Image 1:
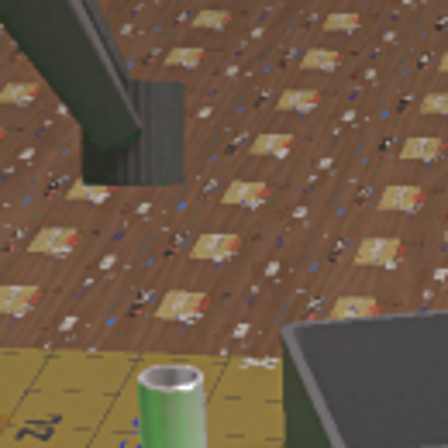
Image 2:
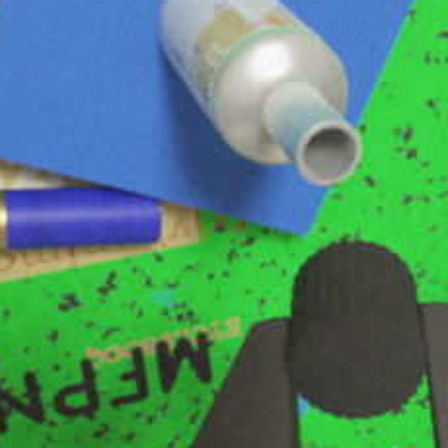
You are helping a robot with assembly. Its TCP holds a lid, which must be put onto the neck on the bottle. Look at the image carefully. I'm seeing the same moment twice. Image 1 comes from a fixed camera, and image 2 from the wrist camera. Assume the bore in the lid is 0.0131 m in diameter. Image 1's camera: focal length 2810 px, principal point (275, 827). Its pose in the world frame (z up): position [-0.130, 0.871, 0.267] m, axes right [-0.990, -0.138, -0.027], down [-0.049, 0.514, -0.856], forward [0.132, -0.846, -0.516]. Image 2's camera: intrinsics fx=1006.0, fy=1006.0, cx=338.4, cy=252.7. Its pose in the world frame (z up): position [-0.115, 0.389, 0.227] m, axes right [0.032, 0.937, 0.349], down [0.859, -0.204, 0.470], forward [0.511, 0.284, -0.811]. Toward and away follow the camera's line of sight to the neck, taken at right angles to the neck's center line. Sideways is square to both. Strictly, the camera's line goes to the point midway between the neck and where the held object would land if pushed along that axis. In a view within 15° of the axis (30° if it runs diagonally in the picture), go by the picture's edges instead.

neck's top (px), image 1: (170, 376)
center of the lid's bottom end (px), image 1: (133, 184)
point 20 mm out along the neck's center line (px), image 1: (164, 261)
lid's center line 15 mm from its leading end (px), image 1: (131, 90)
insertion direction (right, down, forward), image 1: [0.03, 0.86, 0.52]
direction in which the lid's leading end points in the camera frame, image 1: [0.01, 0.98, 0.20]
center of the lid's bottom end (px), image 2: (354, 292)
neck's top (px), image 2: (329, 154)
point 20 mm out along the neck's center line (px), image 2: (377, 208)
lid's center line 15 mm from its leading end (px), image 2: (357, 361)
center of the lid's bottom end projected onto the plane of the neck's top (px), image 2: (285, 197)
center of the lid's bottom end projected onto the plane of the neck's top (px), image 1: (142, 358)
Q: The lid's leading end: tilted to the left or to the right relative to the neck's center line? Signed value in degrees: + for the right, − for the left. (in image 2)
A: +17.3
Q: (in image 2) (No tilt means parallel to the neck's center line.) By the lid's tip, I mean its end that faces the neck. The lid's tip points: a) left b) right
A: b
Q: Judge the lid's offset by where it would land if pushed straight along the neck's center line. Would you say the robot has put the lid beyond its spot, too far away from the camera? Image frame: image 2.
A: Yes
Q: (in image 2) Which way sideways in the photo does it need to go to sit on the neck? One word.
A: right
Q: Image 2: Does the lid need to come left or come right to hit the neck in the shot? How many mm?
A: Right, 9.8 mm
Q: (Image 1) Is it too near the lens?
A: No
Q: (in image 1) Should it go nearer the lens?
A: Yes
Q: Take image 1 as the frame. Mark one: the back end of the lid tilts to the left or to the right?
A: right
